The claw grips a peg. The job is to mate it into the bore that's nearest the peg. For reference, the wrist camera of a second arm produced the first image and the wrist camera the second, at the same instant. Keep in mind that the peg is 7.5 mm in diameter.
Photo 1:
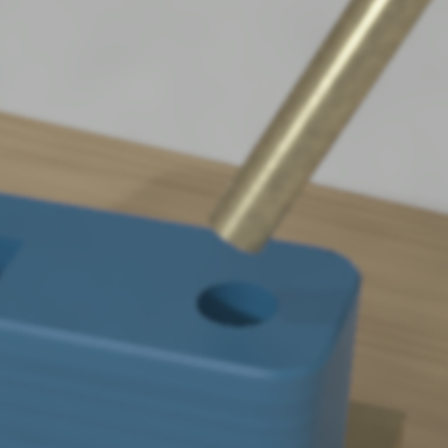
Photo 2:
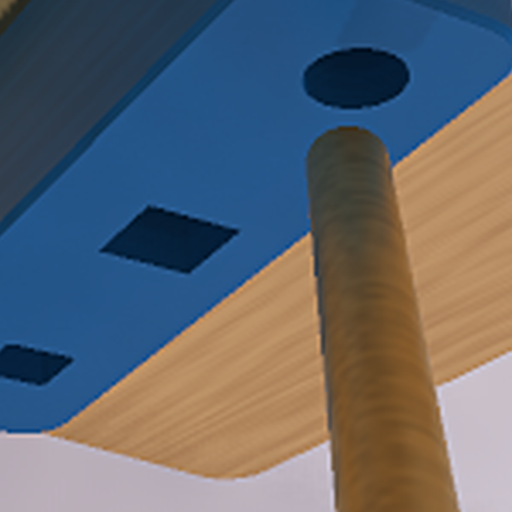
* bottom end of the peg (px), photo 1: [234, 234]
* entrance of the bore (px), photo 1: [236, 304]
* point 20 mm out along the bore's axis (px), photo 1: [245, 152]
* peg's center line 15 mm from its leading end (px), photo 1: [306, 125]
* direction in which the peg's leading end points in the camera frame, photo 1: [-0.50, 0.73, 0.45]
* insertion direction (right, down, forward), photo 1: [0.01, 0.76, 0.65]
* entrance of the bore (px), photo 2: [355, 79]
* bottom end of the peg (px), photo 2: [347, 164]
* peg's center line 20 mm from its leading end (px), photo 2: [364, 284]
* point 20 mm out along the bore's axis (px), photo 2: [374, 278]
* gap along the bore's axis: 9 mm
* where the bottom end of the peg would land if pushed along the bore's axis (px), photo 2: [340, 81]
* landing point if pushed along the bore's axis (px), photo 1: [230, 298]
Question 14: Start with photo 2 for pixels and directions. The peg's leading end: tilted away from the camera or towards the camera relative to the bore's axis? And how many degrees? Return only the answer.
32° away
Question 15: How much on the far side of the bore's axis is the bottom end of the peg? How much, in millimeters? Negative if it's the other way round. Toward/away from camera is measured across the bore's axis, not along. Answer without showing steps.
0
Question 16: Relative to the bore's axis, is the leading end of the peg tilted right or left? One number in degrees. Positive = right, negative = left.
-2
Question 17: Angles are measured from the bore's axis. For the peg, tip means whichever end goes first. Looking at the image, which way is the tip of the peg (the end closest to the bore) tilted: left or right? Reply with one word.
left
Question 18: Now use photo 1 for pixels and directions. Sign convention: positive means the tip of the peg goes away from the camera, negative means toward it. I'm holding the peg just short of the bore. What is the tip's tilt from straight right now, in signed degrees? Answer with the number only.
-12
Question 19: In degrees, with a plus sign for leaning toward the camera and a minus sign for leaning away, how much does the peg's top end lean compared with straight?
-12°
